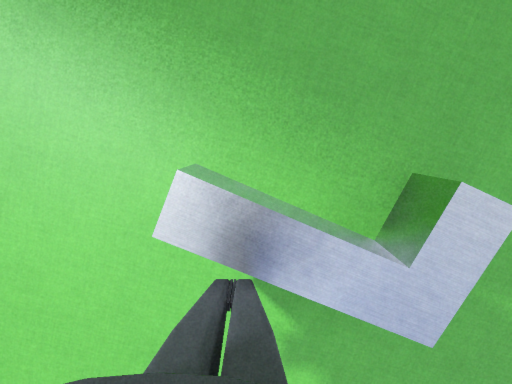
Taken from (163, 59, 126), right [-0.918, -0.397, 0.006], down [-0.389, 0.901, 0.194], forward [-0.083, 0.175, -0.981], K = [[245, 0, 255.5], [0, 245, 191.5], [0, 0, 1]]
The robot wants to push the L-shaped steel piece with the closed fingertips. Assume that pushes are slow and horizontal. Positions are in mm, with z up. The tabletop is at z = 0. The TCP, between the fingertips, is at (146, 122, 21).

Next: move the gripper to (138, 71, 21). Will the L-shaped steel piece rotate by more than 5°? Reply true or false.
true

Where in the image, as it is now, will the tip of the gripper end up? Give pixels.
(296, 192)

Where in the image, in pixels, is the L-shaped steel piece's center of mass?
(337, 245)

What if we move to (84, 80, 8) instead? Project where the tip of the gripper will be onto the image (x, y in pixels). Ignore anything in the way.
(379, 244)

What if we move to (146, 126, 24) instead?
(229, 294)

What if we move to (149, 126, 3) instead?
(228, 268)

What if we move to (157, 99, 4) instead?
(233, 221)
